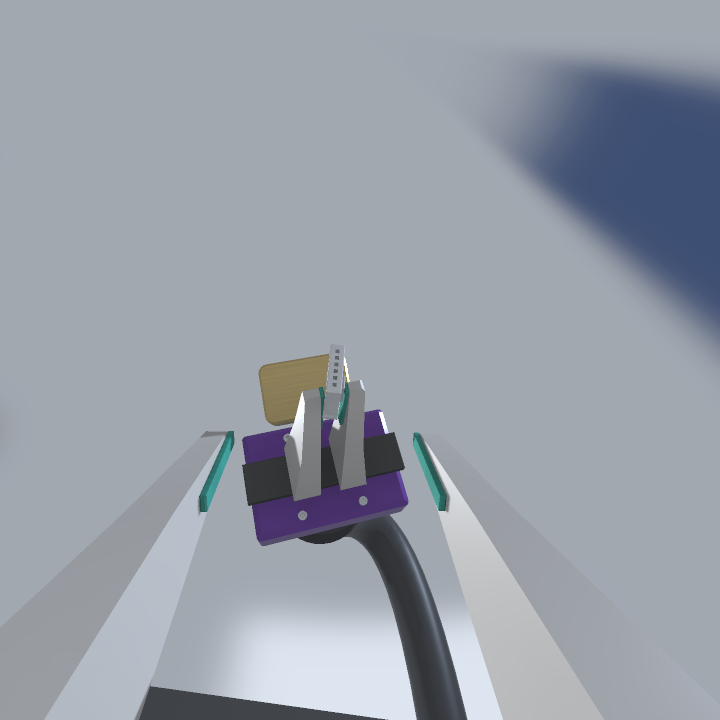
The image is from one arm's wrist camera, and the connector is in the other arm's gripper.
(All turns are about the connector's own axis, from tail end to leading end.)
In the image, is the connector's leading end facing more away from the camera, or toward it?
Toward
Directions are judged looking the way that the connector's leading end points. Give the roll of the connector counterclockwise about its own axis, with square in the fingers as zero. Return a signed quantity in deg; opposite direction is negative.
18
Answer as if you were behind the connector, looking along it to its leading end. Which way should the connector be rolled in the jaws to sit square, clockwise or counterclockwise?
Clockwise
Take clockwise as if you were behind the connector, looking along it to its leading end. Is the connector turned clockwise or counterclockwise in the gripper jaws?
Counterclockwise
